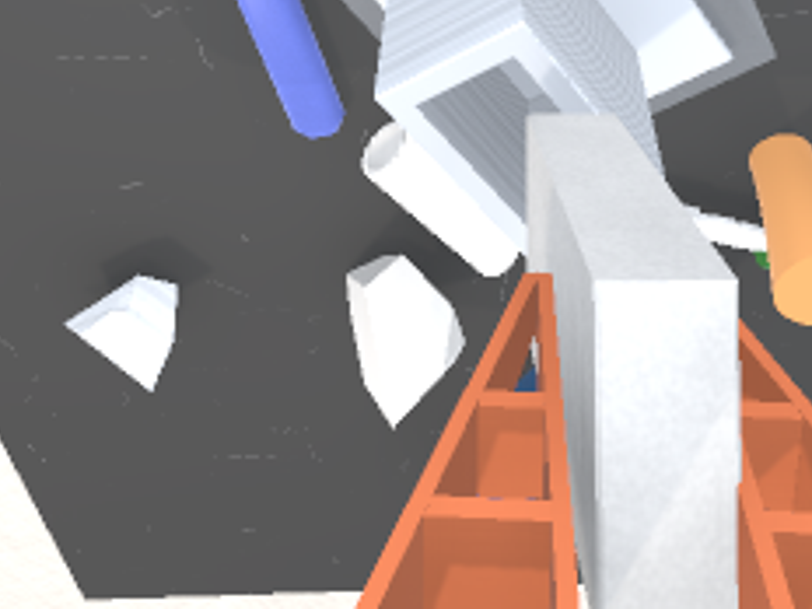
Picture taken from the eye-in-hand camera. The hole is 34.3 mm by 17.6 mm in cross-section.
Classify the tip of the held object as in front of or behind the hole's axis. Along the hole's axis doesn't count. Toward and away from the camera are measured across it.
Behind
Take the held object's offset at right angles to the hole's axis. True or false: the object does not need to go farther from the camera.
True
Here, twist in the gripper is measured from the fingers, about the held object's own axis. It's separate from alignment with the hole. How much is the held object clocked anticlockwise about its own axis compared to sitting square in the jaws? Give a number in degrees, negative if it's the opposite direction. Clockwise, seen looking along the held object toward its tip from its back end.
1
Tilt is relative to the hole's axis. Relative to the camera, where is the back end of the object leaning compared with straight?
Toward the camera
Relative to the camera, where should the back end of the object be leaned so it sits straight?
Away from the camera
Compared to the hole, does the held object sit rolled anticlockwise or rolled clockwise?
Clockwise
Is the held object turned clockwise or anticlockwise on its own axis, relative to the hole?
Clockwise
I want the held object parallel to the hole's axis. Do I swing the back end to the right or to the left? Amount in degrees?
Left, 6 deg
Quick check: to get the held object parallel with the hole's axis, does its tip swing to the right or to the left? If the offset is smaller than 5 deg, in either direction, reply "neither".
Right
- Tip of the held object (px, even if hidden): (571, 219)
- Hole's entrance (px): (526, 151)
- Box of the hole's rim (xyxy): [414, 55, 632, 237]
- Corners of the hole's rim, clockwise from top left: (414, 105), (514, 55), (632, 195), (537, 237)
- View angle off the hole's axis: 48 deg
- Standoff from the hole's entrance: 10.8 mm
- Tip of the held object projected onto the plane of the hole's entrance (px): (564, 157)
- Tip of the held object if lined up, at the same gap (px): (530, 213)
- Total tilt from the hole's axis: 31 deg
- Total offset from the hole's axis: 6.0 mm
